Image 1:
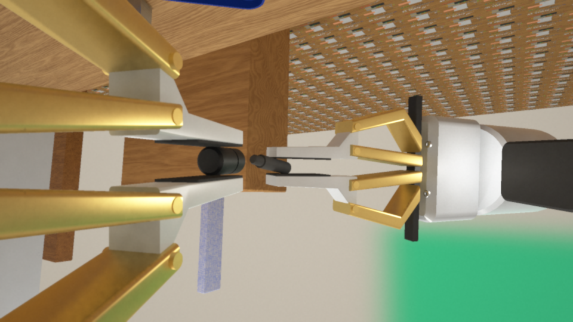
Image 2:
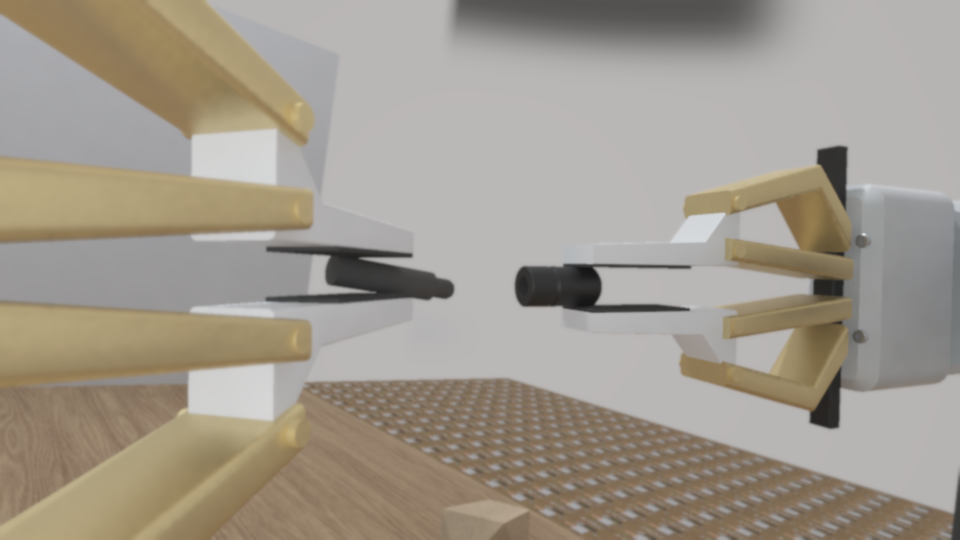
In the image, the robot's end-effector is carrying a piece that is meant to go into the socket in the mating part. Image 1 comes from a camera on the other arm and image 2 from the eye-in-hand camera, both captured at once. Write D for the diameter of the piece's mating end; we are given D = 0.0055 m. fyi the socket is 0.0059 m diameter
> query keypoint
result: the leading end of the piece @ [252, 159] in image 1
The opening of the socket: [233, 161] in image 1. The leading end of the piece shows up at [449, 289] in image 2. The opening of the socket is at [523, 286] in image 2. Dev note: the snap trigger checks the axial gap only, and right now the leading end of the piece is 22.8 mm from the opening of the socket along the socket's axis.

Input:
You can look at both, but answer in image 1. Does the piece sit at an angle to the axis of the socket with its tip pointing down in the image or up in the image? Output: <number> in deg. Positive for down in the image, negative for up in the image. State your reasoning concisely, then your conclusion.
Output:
Tip at [252, 159]
30 mm back along its center line: [282, 167]
If it were straight, that would be at [270, 159]
The difference has a component of 7.4 px down in the image
At about 1.62 px/mm, that's 7.4 / 1.62 = 4.6 mm
Its tail end leans asin(4.6 / 30) = 9° that way, so its tip points up in the image
Final answer: -9
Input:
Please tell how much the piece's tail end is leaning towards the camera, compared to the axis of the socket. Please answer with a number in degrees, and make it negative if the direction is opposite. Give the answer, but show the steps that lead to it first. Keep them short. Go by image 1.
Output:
Tip at [252, 159]
30 mm back along its center line: [282, 167]
If it were straight, that would be at [270, 159]
The difference has a component of 12.2 px closer to the camera
At about 1.55 px/mm, that's 12.2 / 1.55 = 7.9 mm
Its tail end leans asin(7.9 / 30) = 15° that way, so its tip points farther from the camera
Final answer: 15
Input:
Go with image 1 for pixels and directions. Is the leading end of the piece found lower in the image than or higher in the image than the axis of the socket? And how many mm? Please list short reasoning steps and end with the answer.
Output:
Tip at [252, 159], socket at [233, 161]
Gap along the axis ≈ 22.8 mm
Pushed straight in, it lands at [234, 158]
Its miss has a component of 2.0 px up in the image
Scale that way ≈ 2.11 px/mm
Offset = 2.0 / 2.11 = 0.9 mm
Final answer: Higher, 0.9 mm
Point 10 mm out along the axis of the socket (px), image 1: [242, 161]
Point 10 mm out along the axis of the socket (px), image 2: [491, 286]
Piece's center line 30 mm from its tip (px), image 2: [350, 272]
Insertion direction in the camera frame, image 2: [0.92, 0.01, 0.39]
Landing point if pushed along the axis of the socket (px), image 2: [524, 289]
